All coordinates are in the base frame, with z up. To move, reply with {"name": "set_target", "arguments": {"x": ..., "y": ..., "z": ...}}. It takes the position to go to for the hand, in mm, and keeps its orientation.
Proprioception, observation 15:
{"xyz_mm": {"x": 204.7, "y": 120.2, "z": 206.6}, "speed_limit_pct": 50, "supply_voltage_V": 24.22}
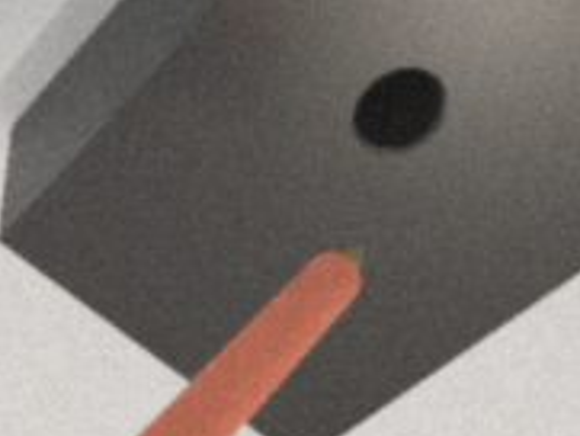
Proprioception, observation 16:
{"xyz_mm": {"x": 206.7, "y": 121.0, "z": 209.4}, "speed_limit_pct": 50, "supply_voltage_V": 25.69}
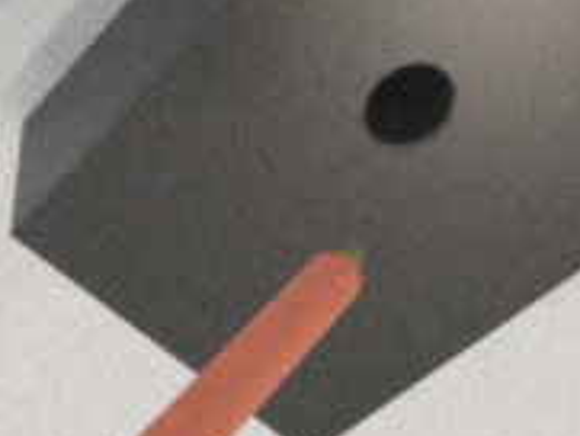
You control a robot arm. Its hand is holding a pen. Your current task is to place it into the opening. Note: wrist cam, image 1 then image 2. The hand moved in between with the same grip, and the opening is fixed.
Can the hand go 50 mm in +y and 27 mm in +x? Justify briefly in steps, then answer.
Now at {"x": 206.7, "y": 121.0, "z": 209.4}
Move by {"x": 27.0, "y": 50.0, "z": 0.0}
x: 206.7 + 27.0 = 233.7
y: 121.0 + 50.0 = 171.0
z: 209.4 + 0.0 = 209.4
=> {"name": "set_target", "arguments": {"x": 233.7, "y": 171.0, "z": 209.4}}

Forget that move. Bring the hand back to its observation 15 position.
{"name": "set_target", "arguments": {"x": 204.7, "y": 120.2, "z": 206.6}}
